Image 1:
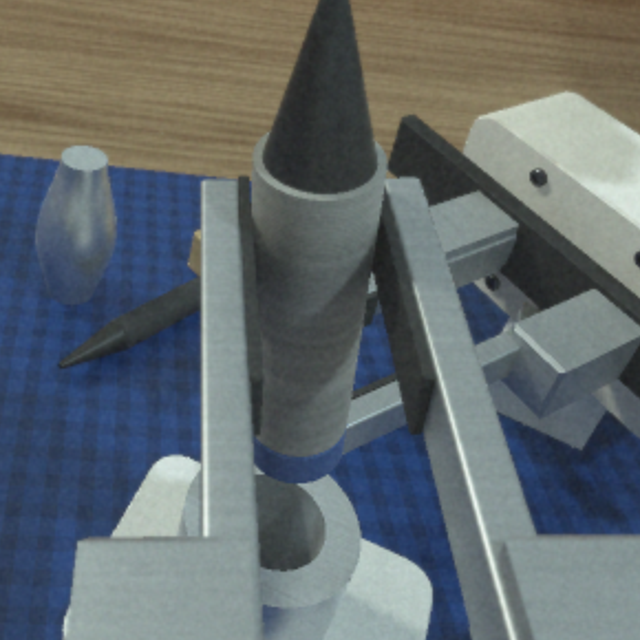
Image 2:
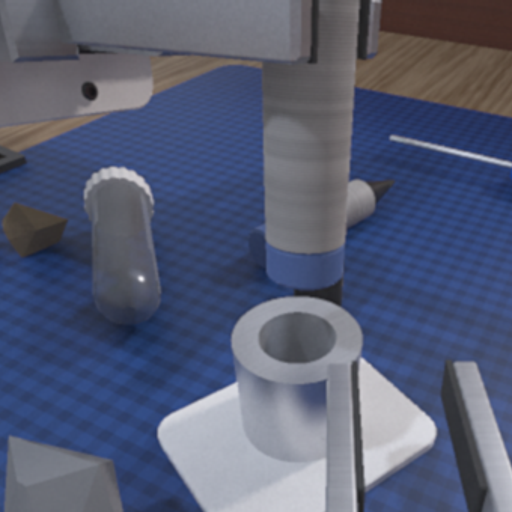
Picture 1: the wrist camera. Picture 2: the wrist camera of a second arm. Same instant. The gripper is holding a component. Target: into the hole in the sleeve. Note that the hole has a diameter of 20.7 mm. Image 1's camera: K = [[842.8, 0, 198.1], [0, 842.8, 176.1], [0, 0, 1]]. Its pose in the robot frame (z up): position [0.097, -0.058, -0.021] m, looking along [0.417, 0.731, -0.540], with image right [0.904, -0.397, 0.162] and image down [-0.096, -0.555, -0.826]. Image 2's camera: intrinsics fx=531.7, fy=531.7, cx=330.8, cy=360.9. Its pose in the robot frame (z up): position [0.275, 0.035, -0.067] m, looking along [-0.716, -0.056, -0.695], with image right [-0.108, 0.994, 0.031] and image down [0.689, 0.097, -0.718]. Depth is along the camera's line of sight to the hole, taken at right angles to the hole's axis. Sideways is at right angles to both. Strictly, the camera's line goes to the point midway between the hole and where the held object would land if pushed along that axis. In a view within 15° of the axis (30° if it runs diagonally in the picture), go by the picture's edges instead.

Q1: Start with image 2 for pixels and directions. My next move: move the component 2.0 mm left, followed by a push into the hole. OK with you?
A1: No. Tilt the component's back end 11 deg closer to the camera, pivoting on its bottom. Then make that move, and slide it straight in.
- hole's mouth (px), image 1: x=272, y=520
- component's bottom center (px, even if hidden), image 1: x=293, y=442
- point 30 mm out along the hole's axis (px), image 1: x=309, y=414
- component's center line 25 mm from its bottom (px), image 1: x=301, y=350
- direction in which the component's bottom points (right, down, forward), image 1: [0.01, 0.79, 0.62]
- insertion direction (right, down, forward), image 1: [-0.16, 0.83, 0.54]
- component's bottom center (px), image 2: x=304, y=275
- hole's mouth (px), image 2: x=297, y=336
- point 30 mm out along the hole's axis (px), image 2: x=295, y=236
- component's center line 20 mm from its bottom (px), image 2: x=306, y=189
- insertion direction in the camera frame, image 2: [-0.03, 0.72, 0.70]
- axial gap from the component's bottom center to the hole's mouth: 19.9 mm
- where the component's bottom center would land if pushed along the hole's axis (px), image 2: x=305, y=338
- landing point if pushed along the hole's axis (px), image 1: x=270, y=510
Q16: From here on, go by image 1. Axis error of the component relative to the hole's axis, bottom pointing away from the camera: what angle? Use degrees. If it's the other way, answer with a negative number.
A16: +8
